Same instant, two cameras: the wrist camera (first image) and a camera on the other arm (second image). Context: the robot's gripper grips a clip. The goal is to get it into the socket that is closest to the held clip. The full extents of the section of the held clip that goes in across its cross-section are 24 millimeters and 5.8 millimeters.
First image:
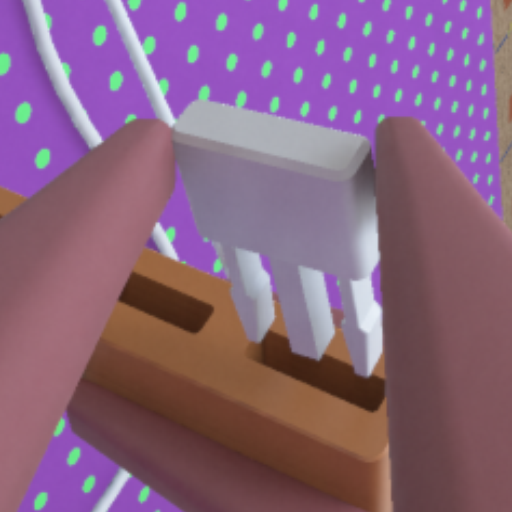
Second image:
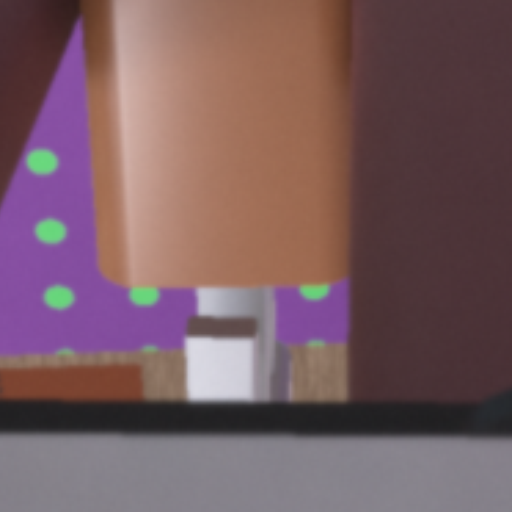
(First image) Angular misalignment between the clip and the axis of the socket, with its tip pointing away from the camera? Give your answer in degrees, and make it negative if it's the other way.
-4
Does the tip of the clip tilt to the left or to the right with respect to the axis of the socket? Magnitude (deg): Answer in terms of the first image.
6° right
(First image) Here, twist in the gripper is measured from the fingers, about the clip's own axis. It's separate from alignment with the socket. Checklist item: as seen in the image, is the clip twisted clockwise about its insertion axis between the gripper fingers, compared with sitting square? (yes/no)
Yes
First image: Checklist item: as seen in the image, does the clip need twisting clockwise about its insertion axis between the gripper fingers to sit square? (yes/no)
No
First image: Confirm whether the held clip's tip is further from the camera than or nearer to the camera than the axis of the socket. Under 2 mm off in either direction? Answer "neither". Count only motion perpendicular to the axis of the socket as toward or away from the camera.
neither
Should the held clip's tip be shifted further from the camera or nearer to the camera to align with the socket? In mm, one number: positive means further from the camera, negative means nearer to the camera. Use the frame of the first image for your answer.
0.2
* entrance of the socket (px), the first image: (316, 368)
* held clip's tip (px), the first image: (314, 344)
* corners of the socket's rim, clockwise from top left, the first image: (260, 326), (393, 382), (375, 414), (241, 355)
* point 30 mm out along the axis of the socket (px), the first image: (309, 256)
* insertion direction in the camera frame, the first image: [0.03, 0.68, 0.74]
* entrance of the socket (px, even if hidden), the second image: (225, 168)
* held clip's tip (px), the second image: (231, 244)
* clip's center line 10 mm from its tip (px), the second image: (234, 330)
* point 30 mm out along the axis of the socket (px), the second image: (236, 450)
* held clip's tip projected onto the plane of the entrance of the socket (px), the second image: (229, 168)
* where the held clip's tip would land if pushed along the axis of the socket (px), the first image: (315, 370)
